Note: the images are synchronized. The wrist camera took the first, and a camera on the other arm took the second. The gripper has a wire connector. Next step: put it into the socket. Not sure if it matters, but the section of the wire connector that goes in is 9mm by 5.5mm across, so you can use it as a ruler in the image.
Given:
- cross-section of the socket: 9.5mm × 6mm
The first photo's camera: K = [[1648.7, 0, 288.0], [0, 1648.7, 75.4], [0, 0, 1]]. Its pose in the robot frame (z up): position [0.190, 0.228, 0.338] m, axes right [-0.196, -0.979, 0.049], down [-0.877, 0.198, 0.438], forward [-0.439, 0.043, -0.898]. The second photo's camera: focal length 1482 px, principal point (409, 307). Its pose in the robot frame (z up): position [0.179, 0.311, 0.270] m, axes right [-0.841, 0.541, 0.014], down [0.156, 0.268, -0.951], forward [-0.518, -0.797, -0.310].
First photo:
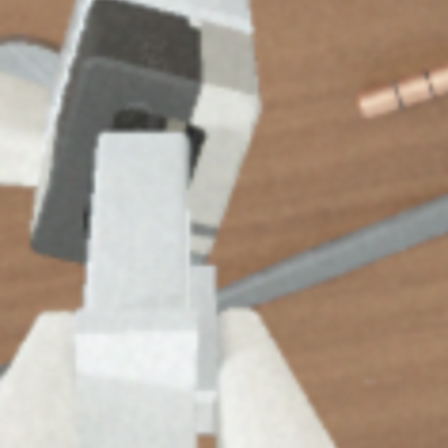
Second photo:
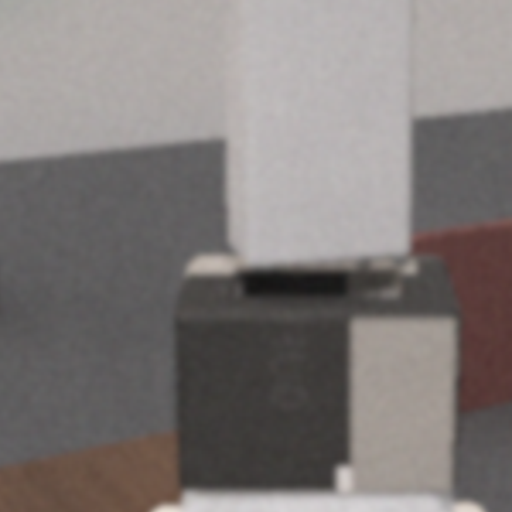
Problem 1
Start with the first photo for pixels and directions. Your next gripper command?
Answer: Twist the wire connector 16 degrees clockwise, as seen from its back end. Then slide it straight in.
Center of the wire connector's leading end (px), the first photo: (143, 193)
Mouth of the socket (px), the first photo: (143, 179)
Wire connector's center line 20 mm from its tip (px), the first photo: (137, 388)
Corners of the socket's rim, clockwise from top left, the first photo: (118, 105), (209, 128), (167, 250), (79, 229)
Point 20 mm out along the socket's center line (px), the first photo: (140, 369)
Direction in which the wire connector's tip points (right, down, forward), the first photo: [-0.06, -0.45, 0.89]
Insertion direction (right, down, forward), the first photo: [-0.07, -0.45, 0.89]
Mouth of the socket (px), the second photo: (318, 281)
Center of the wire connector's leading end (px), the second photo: (318, 251)
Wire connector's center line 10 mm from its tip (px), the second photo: (318, 68)
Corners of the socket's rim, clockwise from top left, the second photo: (234, 267), (401, 267), (407, 296), (228, 296)
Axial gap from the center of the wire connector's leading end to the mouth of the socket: 2 mm
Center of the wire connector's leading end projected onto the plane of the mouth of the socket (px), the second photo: (318, 281)
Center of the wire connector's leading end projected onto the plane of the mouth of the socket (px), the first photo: (143, 179)
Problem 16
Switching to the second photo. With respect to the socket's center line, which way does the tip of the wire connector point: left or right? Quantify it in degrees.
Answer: 0 degrees
